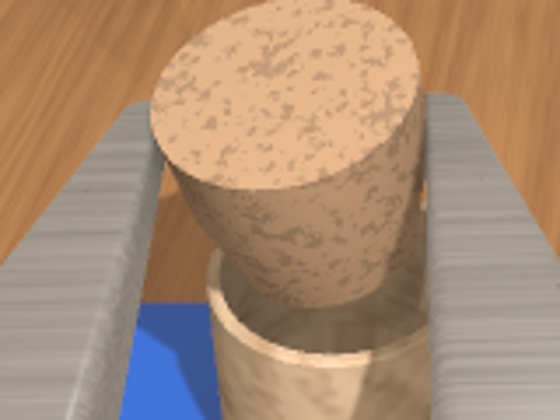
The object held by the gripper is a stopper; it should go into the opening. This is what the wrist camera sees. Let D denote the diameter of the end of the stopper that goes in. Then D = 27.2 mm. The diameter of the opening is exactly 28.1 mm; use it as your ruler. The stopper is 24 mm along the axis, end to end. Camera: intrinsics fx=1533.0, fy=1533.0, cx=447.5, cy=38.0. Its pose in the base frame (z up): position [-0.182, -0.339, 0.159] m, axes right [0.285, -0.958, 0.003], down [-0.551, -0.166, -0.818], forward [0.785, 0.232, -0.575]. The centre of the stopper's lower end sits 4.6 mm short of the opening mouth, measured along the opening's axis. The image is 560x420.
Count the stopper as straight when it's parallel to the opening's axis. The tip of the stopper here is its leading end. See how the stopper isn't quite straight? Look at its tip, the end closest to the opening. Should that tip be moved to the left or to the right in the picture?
Left
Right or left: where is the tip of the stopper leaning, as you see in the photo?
right
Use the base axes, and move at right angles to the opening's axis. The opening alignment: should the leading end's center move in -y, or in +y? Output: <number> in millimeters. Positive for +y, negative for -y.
-1.4
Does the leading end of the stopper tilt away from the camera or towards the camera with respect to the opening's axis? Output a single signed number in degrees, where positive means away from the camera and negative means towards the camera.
7
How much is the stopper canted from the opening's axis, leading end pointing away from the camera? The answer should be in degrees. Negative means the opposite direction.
7
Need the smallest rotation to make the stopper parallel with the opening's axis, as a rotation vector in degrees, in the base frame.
[5, 9, 0]
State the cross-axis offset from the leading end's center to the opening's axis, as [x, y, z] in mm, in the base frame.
[-0.2, -1.4, 0.0]
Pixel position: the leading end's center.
[326, 233]
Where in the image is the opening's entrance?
[338, 266]
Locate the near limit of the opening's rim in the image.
[344, 354]
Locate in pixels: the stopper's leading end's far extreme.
[322, 167]
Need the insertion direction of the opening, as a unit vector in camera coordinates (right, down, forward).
[0.00, 0.82, 0.58]
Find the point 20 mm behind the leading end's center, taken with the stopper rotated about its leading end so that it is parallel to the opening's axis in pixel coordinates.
[319, 96]
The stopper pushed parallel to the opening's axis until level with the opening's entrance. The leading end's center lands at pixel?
[328, 262]
